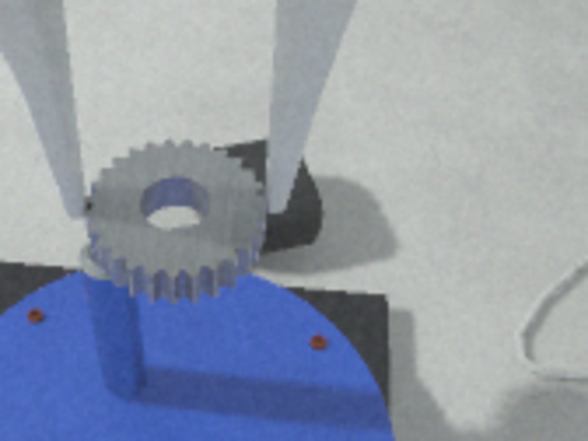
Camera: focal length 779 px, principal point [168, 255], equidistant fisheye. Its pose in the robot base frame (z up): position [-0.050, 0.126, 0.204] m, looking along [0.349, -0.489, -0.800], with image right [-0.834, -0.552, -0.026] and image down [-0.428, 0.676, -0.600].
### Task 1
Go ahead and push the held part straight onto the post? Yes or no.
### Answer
No. Move the held part 14.8 mm left and 1.2 mm closer to the camera. Then push it straight on.

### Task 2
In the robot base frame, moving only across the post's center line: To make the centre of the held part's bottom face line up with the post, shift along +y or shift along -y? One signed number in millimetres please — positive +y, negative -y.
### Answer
10.2

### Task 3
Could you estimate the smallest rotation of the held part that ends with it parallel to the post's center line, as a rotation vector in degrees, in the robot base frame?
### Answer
[0, 0, 0]

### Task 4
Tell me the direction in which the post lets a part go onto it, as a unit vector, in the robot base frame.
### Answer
[0.00, 0.00, -1.00]

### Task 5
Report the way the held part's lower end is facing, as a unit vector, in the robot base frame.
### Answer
[0.00, 0.00, -1.00]
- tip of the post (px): [105, 250]
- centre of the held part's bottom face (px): [176, 231]
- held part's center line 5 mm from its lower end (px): [175, 216]
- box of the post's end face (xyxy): [87, 236, 124, 265]
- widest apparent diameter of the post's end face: 37 px
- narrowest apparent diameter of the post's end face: 29 px
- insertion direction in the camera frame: [0.03, 0.60, 0.80]
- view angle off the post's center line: 38°
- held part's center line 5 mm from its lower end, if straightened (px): [175, 216]
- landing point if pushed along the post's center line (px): [176, 239]
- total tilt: 0°
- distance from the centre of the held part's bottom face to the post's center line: 14.8 mm
